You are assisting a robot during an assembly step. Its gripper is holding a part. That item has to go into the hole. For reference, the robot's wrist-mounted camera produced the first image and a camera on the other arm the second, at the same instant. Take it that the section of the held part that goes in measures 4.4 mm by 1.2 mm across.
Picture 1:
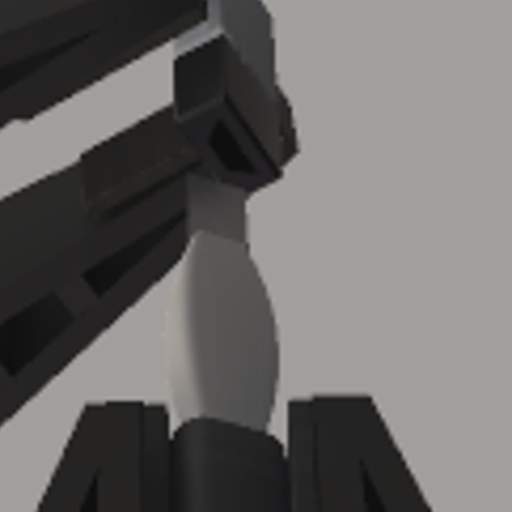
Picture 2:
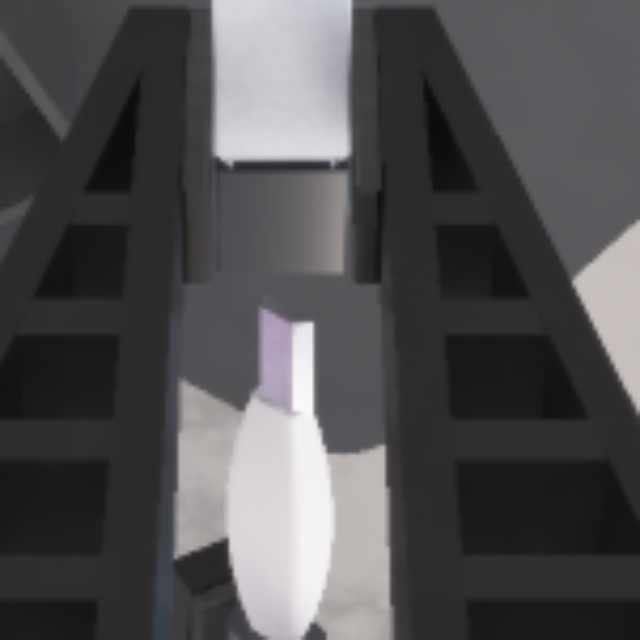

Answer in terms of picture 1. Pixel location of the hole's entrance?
(228, 151)

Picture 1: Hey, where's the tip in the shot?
(212, 187)

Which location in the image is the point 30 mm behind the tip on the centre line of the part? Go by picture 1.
(227, 458)

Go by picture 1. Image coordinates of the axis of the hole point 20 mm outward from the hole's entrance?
(235, 317)

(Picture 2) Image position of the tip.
(282, 311)

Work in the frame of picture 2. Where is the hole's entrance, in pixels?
(281, 255)

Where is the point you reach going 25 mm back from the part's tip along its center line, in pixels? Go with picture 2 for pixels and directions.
(278, 585)

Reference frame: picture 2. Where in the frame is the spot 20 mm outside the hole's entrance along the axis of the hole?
(281, 483)

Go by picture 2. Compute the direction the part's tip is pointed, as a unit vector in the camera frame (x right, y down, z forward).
[0.01, -0.86, -0.51]

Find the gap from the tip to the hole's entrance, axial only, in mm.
3.6 mm

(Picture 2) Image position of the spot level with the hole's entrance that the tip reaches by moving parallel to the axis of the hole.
(282, 268)

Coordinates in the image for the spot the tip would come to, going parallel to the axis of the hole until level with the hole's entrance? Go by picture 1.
(212, 159)

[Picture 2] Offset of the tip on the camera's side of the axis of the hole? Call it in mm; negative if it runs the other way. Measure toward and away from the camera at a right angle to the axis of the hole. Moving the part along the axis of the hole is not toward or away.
1.4

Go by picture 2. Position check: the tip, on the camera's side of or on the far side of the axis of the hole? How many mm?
camera's side, 1.4 mm

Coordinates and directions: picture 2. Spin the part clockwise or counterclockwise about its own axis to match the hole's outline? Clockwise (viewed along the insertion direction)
clockwise

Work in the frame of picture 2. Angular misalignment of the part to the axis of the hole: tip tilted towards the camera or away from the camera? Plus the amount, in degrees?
towards, 1°

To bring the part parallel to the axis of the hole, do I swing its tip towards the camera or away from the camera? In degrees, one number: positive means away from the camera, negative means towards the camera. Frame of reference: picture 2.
1
